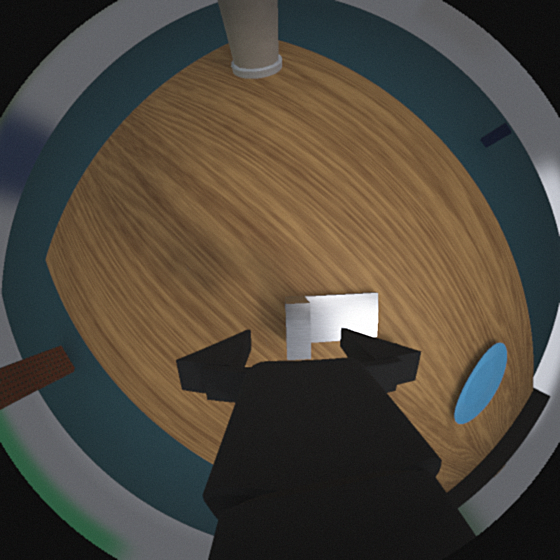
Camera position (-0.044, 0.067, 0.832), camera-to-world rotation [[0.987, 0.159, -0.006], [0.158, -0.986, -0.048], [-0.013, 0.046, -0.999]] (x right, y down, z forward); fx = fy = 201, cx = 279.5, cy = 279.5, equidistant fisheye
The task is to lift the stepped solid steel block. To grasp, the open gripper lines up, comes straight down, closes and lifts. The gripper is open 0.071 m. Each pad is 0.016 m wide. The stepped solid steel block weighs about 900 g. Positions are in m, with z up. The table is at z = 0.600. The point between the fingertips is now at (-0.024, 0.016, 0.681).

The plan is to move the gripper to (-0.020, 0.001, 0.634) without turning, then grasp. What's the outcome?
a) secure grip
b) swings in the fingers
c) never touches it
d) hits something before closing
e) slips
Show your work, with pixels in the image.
Open fingertips: (260, 338) and (328, 336)
Their height above the table: 0.034 m
Way in: clear.
The fingers overlap it by 0.020 m from their tips.
Width at the pads: 0.022 m
Once gripped, the pads press on it head-on.
Weight: about 900 g
Center of mass: (317, 321), 0.027 m horizontally from the middle of where it's gripped
The pads can hold that.
Answer: a

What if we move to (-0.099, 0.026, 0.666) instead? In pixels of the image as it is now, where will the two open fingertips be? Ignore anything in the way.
(178, 306) and (252, 307)

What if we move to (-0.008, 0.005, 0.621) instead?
(272, 332) and (336, 330)

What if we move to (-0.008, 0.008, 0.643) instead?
(272, 336) and (343, 334)

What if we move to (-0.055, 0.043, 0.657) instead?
(226, 295) and (306, 294)
